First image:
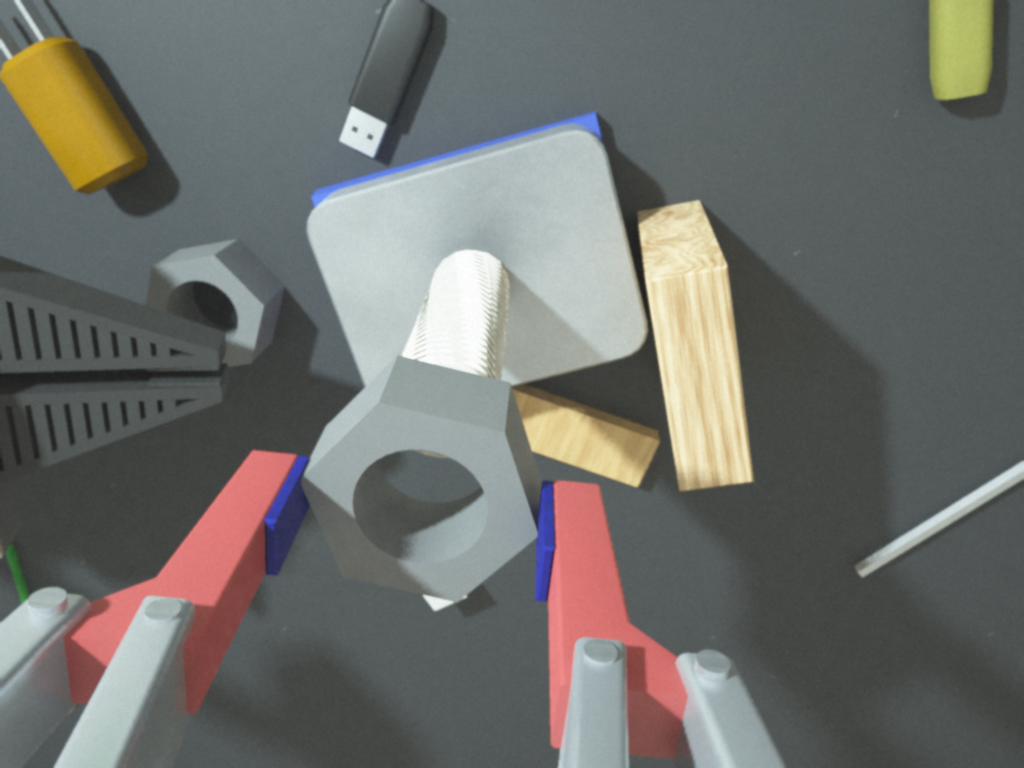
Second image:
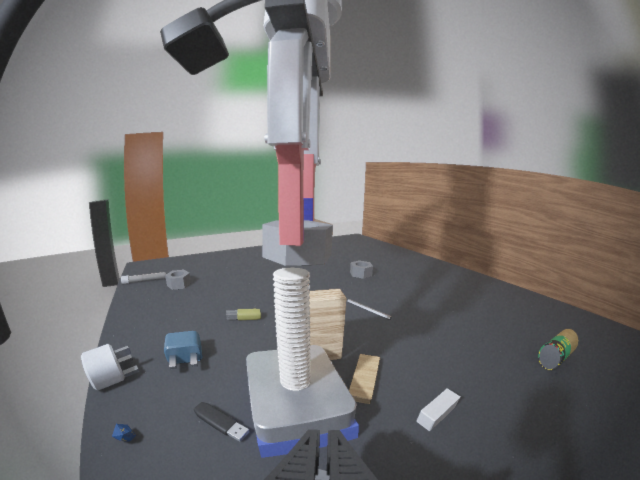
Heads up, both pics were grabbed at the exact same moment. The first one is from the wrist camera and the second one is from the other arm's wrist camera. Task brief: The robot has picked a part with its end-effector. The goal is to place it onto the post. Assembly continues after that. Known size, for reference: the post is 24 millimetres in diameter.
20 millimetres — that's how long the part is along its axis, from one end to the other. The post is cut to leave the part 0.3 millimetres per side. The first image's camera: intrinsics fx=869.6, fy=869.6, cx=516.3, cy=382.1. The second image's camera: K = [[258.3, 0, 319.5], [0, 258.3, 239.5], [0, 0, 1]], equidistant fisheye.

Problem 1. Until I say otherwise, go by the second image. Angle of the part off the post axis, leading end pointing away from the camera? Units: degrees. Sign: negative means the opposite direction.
1

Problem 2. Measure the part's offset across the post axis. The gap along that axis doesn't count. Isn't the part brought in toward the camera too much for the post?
Yes

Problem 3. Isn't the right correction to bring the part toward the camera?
No

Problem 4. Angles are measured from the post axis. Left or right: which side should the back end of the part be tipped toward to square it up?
Left

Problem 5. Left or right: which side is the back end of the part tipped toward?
Right
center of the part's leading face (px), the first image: [434, 451]
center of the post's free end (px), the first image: [441, 410]
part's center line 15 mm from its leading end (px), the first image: [424, 492]
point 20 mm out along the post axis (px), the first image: [430, 455]
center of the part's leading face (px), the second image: [297, 256]
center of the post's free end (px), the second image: [291, 272]
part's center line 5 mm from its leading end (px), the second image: [298, 248]
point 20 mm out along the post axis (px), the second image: [291, 241]
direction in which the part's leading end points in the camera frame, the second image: [-0.05, 0.98, 0.19]
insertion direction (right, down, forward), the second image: [-0.01, 0.98, 0.17]
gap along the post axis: 10.5 mm
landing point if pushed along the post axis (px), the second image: [298, 272]
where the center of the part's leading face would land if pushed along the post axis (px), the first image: [439, 428]
